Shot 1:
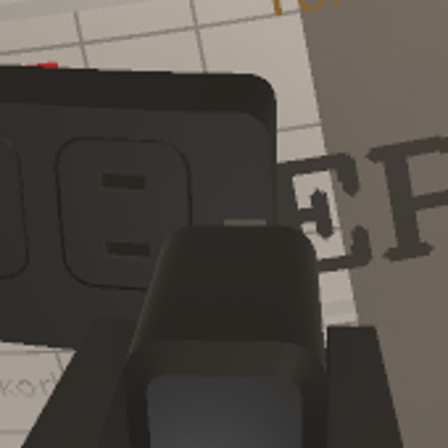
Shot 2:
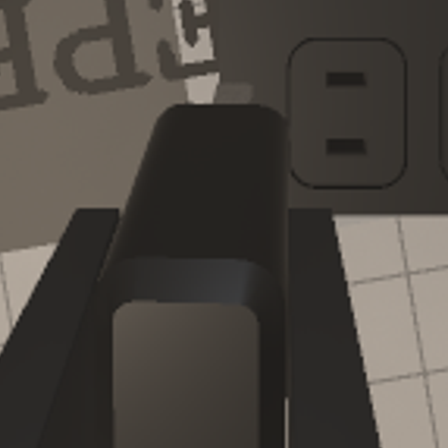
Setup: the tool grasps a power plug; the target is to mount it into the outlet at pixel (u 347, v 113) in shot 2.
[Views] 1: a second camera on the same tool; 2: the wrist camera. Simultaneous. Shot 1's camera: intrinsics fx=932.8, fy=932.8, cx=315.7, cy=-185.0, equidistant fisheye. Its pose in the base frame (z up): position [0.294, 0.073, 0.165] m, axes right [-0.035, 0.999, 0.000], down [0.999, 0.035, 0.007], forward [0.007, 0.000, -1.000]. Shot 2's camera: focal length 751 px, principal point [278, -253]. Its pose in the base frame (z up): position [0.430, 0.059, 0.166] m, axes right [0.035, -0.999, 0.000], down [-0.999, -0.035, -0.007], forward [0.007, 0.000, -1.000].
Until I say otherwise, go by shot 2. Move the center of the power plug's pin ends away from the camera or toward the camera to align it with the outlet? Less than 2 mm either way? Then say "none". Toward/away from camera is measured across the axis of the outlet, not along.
away
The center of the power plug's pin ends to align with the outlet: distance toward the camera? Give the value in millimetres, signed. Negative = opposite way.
-3.4
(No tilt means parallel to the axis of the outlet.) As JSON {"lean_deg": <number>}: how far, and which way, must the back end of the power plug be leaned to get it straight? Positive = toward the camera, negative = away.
{"lean_deg": 3}
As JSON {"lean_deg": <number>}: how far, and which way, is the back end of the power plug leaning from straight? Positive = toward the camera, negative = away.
{"lean_deg": -3}
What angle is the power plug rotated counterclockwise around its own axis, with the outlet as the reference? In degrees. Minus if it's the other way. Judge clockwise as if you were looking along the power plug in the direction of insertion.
0
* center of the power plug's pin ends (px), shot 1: [246, 259]
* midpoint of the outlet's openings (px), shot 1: [124, 217]
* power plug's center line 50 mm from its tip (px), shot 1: [229, 439]
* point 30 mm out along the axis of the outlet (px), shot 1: [83, 304]
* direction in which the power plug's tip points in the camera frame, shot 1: [-0.03, 0.05, 1.00]
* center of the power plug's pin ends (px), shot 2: [234, 122]
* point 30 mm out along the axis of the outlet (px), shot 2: [365, 209]
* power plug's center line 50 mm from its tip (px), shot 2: [193, 366]
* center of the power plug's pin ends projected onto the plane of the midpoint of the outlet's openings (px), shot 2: [237, 99]
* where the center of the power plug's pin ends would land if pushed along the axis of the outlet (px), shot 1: [250, 235]
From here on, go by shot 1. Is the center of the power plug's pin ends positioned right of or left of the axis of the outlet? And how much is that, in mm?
right, 20.7 mm
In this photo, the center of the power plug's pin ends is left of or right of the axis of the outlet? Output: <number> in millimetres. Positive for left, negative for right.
-20.7
